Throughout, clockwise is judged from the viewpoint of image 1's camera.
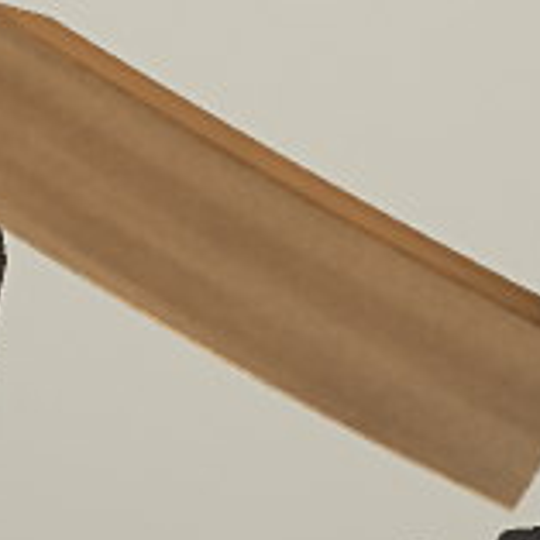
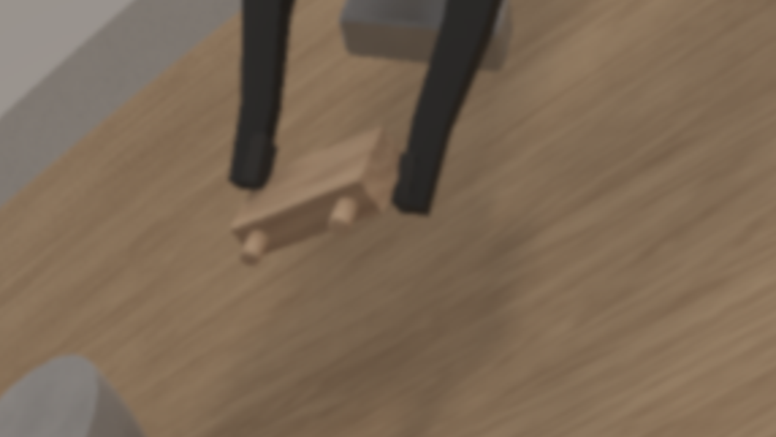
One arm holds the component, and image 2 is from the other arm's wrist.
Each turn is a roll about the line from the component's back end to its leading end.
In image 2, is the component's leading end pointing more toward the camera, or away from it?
toward
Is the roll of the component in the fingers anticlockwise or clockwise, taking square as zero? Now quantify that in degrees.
30° clockwise
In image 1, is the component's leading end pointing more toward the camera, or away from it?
away
